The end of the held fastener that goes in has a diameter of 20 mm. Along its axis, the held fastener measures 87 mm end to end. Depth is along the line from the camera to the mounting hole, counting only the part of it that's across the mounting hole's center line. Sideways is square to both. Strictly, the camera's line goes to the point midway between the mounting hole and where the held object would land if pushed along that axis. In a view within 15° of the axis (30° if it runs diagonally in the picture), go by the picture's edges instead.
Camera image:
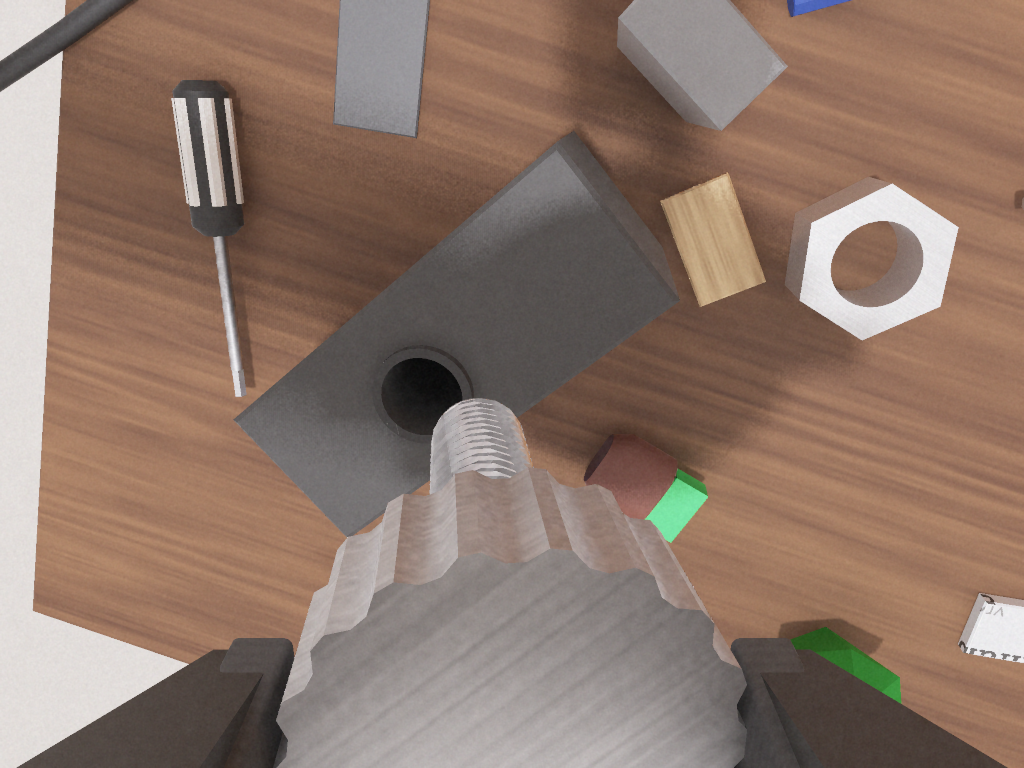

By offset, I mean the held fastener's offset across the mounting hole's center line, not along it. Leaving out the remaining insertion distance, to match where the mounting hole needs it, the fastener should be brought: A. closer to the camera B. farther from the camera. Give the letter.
B

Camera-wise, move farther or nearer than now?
Farther

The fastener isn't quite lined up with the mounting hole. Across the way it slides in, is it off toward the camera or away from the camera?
toward

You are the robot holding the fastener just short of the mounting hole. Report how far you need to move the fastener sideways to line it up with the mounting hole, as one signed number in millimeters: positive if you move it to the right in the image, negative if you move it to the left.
-16 mm

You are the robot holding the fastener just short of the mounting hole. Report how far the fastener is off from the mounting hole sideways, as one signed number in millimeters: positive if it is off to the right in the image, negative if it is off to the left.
+16 mm

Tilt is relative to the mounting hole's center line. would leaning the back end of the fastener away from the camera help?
yes

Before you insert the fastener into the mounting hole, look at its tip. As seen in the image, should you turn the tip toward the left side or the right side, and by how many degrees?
The right side, 9 degrees
